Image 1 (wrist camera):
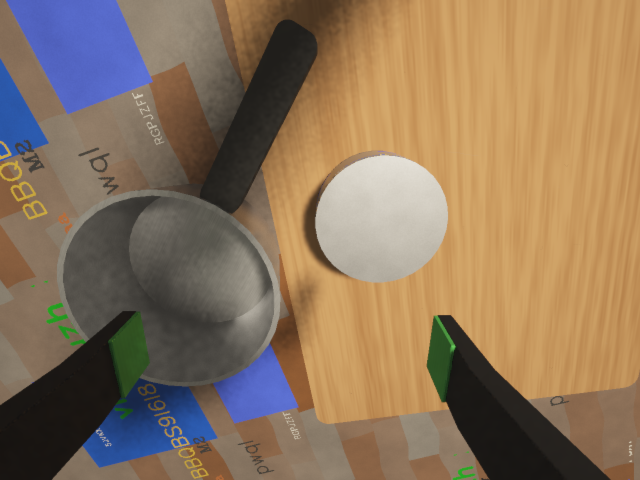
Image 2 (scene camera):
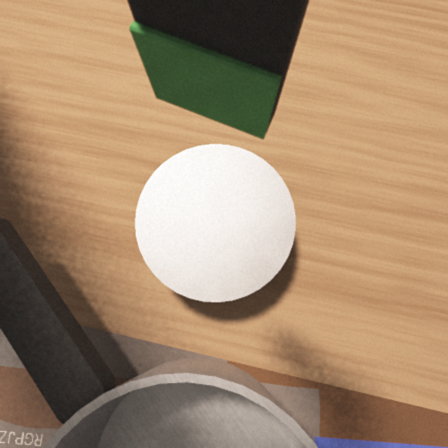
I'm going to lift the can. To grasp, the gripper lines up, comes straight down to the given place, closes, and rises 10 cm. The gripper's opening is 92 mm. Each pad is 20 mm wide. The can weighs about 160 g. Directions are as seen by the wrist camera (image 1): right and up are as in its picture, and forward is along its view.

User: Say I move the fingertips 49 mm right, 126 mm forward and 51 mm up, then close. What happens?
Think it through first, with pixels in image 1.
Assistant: Open fingertips: [308, 212] and [441, 214]
Their height above the table: 16 mm
Way in: clear.
The fingers overlap it by 19 mm from their tips.
Width at the pads: 84 mm
Once gripped, the pads press on it head-on.
Weight: about 160 g
Center of mass: [377, 215], 2 mm horizontally from the middle of where it's gripped
The pads can hold that.
Answer: It's held firmly, and lifts cleanly.
